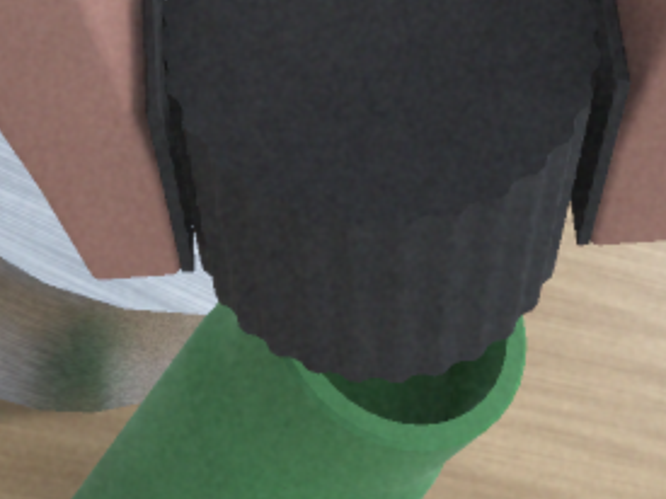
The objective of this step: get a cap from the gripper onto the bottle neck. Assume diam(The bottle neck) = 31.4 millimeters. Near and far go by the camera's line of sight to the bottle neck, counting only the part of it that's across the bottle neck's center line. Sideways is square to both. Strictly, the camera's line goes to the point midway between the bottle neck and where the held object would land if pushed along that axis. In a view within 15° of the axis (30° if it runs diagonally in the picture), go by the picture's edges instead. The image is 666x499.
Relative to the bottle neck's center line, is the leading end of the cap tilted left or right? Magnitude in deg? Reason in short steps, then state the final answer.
Leading end at (379, 216)
30 mm back along its center line: (381, 36)
If it were straight, that would be at (511, 60)
The difference has a component of 110.5 px left
At about 11.85 px/mm, that's 110.5 / 11.85 = 9.3 mm
Its upper end leans asin(9.3 / 30) = 18° that way, so its leading end points right
=> Right, 18°
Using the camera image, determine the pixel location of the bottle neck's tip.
(404, 316)
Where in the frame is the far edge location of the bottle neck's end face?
(475, 237)
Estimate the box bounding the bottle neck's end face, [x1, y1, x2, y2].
[277, 196, 523, 443]
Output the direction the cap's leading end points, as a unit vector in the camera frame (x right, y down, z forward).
[-0.05, 0.40, 0.92]
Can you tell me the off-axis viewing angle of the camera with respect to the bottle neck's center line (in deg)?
34°
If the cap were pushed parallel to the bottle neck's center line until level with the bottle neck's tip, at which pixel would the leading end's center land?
(323, 282)
